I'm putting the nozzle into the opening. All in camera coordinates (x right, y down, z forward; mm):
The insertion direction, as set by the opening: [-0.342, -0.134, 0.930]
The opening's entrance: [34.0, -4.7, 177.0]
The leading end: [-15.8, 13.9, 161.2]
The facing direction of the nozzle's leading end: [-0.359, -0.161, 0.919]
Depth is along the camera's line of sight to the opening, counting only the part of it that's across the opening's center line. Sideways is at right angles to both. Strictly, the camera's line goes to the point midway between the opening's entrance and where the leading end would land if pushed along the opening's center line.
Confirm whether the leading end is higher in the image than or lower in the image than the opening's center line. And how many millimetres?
Lower, 36 mm

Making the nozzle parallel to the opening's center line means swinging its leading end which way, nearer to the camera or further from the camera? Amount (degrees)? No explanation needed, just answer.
Further, 2°

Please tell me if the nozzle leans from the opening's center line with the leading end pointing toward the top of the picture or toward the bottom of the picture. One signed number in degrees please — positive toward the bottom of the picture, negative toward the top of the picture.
-1

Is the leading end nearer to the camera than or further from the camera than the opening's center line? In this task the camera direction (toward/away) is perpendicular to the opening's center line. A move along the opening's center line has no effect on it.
Nearer
